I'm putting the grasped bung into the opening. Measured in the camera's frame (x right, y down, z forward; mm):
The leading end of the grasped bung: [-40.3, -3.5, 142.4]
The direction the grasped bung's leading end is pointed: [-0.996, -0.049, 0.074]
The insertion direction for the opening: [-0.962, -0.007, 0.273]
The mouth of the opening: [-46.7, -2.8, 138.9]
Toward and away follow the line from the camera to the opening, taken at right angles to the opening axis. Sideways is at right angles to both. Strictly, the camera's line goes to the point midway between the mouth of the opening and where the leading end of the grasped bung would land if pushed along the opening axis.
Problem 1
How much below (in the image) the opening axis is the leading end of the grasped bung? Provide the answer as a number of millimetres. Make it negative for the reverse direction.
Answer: -0.7
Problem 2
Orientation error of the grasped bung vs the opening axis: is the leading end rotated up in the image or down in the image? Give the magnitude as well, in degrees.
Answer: up, 2.7°
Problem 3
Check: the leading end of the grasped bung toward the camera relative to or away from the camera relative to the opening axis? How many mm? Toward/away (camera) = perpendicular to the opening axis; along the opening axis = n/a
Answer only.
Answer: away, 5.2 mm
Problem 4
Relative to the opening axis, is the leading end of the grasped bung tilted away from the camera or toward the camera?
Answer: toward
